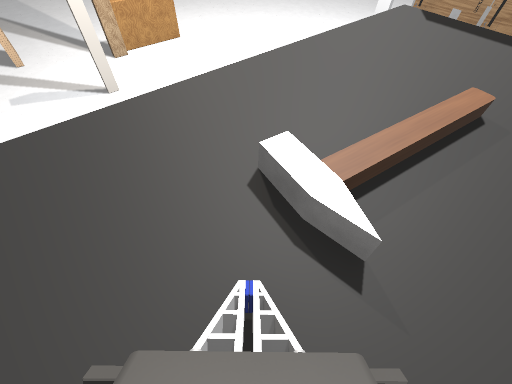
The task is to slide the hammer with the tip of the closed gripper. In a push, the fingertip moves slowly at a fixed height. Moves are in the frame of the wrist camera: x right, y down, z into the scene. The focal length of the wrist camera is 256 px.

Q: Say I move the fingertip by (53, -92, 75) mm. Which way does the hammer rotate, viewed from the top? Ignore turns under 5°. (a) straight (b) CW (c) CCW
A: b
